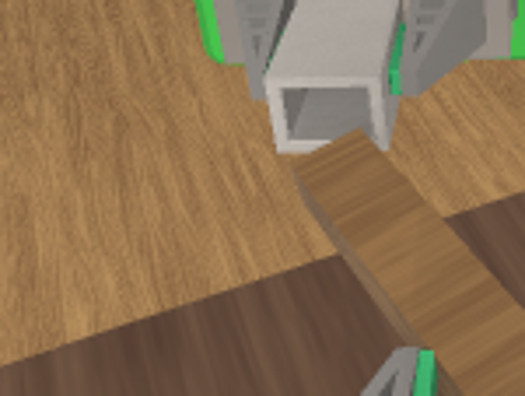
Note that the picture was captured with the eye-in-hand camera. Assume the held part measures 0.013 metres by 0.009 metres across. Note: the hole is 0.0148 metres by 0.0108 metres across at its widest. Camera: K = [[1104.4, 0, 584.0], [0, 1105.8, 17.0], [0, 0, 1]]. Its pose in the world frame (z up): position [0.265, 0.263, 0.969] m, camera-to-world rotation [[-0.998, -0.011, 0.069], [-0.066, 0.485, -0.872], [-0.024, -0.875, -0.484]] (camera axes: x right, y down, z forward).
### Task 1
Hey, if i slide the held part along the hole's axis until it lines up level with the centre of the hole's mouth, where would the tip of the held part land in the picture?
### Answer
(341, 131)

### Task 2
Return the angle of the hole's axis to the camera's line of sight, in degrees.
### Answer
36 degrees

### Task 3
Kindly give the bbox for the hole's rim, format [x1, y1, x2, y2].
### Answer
[280, 88, 373, 141]

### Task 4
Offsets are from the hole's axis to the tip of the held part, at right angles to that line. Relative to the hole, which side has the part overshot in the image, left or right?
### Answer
Right

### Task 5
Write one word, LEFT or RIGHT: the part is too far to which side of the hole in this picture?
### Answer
RIGHT

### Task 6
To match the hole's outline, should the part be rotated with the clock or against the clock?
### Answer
with

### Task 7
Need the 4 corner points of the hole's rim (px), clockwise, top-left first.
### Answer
(280, 90), (367, 88), (373, 140), (289, 141)

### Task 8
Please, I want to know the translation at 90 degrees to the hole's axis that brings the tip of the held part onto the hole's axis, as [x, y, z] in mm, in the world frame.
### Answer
[1.9, 0.2, 3.6]

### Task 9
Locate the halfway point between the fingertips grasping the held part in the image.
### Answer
(517, 359)

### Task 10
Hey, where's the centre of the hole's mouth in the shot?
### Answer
(327, 115)

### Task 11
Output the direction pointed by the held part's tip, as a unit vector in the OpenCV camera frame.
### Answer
[-0.56, -0.39, 0.73]

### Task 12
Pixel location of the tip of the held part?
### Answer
(331, 165)

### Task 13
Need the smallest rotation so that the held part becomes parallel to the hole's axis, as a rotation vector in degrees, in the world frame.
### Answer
[0, 0, -33]

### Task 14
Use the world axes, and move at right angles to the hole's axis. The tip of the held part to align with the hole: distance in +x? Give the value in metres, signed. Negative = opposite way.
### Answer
+0.0019

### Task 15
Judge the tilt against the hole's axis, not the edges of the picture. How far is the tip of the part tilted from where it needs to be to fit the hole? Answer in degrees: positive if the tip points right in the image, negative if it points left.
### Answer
-31°

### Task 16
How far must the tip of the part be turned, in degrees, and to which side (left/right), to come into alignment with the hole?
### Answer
31 degrees, right

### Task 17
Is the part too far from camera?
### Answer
Yes

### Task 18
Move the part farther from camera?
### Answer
No

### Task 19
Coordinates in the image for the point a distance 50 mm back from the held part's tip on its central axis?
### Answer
(479, 347)

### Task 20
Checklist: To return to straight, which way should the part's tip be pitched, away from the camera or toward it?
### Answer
The tip should be pitched 14° toward the camera.

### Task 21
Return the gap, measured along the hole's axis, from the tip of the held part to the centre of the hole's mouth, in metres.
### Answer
0.0096 m

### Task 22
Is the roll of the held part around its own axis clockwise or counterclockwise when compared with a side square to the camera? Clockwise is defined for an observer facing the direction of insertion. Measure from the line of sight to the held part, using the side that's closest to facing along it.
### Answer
Clockwise
